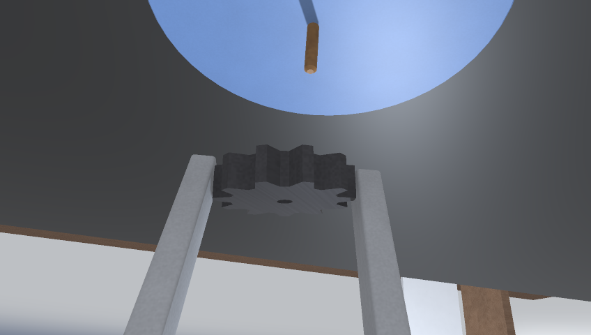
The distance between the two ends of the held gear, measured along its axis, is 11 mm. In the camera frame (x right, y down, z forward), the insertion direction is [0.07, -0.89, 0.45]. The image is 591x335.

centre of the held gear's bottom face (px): [284, 169]
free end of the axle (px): [310, 71]
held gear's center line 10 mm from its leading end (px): [284, 198]
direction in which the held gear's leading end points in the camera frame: [-0.01, -0.95, 0.33]
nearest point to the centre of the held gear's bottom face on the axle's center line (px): [303, 170]
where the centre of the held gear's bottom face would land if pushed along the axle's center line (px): [293, 71]
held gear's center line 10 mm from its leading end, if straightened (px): [282, 196]
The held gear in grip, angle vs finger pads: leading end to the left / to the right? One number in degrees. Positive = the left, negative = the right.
5
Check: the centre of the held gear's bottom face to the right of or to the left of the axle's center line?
left
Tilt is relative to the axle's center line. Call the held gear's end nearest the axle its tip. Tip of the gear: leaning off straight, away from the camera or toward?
Toward
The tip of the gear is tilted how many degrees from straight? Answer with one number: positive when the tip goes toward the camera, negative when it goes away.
+8°
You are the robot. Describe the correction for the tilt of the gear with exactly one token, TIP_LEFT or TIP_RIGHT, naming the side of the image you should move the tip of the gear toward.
TIP_RIGHT
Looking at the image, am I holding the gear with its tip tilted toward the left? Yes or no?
Yes
